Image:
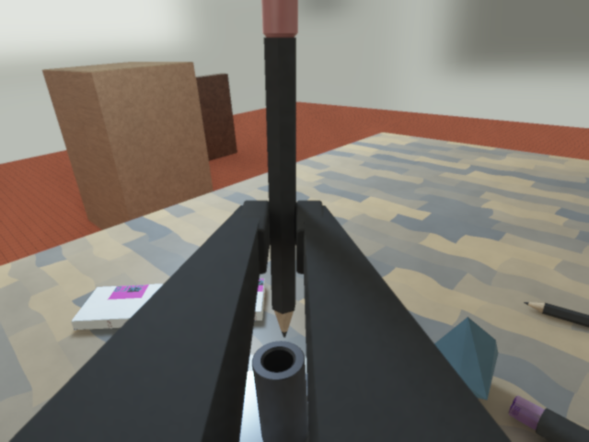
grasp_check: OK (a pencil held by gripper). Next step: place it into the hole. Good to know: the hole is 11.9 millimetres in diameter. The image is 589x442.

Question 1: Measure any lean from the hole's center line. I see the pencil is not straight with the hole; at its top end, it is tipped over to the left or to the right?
It is tipped to the right.
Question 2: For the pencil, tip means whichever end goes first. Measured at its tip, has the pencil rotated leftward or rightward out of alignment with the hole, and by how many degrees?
Leftward, 3°
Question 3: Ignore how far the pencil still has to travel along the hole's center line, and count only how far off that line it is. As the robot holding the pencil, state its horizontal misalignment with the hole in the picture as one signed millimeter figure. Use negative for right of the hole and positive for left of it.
-3 mm
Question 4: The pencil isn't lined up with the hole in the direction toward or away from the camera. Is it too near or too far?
Too near
